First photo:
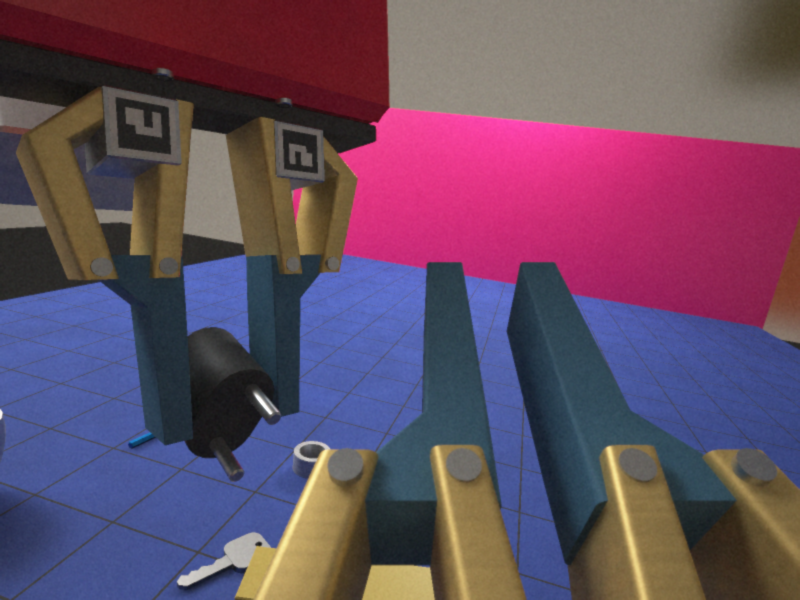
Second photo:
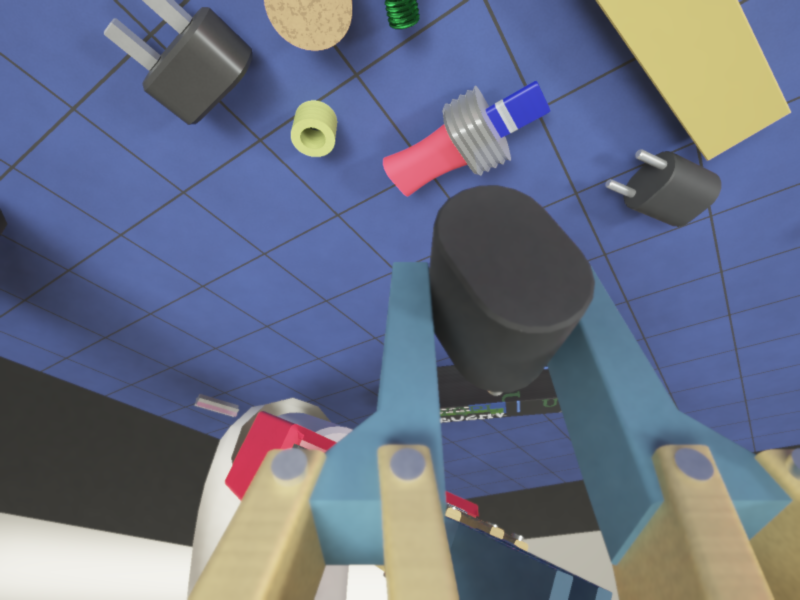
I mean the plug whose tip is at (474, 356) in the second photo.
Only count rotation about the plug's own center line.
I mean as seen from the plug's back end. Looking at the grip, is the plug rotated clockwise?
No
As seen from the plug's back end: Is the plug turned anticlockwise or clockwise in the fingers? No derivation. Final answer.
Anticlockwise
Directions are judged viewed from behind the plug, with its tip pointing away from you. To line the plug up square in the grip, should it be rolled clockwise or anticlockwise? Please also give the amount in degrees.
Clockwise, 28 degrees
